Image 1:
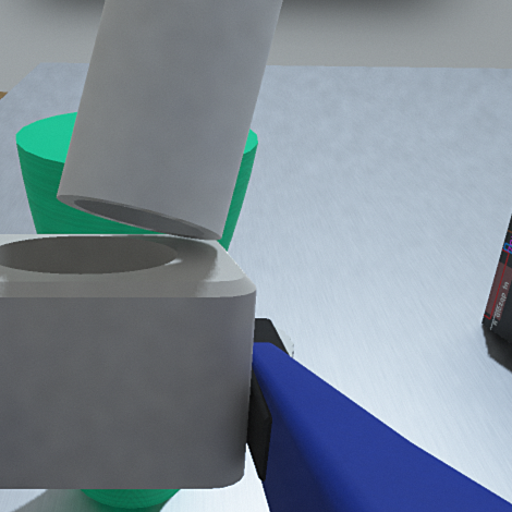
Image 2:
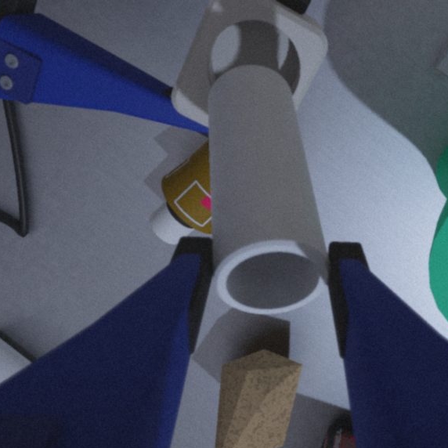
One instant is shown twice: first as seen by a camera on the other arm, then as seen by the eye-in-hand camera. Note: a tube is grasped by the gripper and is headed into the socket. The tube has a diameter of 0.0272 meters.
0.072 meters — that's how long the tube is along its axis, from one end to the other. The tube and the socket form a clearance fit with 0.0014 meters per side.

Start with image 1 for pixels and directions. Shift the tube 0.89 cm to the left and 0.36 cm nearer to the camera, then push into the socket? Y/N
No. Tilt the tube's tail end 14° to the left and 15° nearer to the camera, pivoting on its tip. Then make that move, and slide it straight in.
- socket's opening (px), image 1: (82, 252)
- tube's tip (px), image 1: (138, 218)
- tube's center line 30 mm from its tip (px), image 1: (184, 35)
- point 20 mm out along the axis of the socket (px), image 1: (81, 121)
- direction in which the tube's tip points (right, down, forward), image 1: [-0.24, 0.97, 0.04]
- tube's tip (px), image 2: (250, 103)
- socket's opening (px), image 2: (253, 70)
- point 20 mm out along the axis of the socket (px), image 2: (250, 83)
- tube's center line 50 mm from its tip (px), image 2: (264, 213)
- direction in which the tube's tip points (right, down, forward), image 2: [-0.11, -0.73, 0.67]
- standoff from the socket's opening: 0.49 cm
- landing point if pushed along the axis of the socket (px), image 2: (251, 99)
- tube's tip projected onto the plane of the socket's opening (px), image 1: (137, 248)
